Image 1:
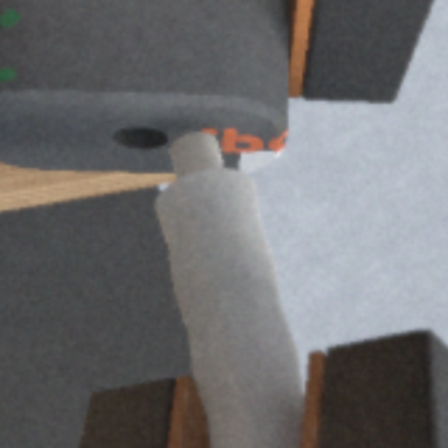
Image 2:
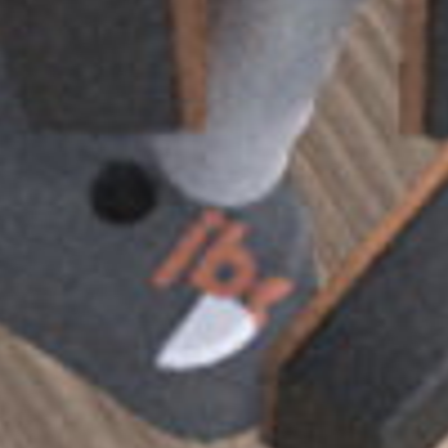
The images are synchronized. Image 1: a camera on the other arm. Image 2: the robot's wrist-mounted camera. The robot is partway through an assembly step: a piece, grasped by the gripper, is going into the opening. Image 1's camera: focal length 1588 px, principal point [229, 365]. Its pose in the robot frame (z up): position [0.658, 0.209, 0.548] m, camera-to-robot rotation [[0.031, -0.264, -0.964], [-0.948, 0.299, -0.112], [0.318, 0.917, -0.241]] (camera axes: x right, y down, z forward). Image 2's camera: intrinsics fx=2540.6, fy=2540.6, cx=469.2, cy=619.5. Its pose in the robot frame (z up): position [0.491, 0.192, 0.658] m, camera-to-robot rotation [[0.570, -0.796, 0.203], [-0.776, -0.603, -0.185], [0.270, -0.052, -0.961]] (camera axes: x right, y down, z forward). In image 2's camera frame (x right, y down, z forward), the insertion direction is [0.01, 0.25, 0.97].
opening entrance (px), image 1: [140, 138]
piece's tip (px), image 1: [193, 145]
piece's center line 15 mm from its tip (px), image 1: [231, 305]
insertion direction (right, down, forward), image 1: [0.02, -0.96, 0.26]
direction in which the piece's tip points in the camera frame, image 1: [-0.21, -0.89, 0.40]
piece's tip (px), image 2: [207, 175]
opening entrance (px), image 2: [123, 192]
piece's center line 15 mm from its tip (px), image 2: [251, 71]
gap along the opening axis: 2.0 mm
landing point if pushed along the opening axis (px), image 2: [210, 188]
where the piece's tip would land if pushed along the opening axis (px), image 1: [193, 123]

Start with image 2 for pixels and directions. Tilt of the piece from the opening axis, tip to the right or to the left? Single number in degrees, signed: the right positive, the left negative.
-15

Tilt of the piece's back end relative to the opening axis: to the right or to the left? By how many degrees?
15° right

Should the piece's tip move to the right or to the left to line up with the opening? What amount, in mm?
5.5 mm left

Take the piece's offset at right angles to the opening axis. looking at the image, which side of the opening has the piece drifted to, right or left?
right

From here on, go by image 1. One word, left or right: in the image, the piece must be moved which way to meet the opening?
left

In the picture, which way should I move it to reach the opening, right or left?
left
